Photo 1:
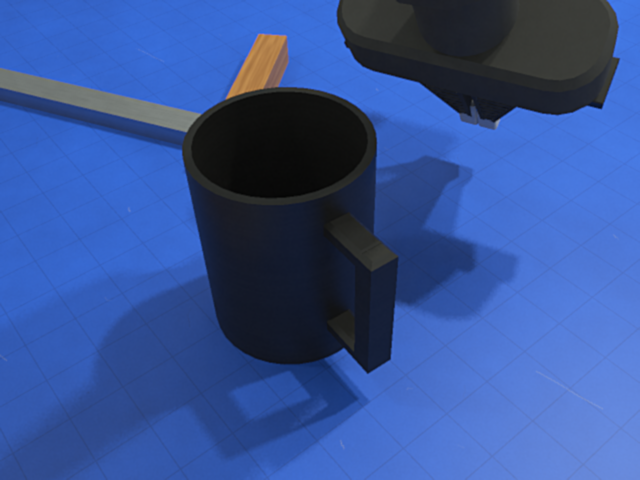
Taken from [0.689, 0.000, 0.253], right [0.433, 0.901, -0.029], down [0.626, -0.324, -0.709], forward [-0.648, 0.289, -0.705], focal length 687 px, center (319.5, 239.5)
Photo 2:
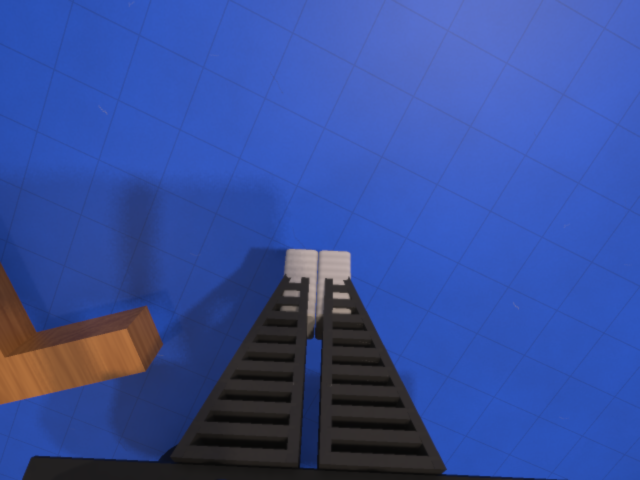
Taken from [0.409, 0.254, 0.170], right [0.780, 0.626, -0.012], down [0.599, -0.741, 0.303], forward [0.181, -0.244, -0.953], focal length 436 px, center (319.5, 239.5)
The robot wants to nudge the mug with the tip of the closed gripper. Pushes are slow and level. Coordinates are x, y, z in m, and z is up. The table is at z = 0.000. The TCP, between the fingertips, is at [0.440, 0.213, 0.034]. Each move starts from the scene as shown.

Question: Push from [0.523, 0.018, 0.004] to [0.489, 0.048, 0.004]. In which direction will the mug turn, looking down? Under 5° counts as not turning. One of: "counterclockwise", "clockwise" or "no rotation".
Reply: clockwise

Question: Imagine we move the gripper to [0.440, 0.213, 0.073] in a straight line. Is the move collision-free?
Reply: Yes.

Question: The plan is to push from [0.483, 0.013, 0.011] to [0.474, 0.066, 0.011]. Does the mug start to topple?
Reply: No

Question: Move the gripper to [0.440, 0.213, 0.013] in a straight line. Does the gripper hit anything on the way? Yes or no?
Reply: No

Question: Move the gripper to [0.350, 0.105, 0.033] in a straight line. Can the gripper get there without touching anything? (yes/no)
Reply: yes
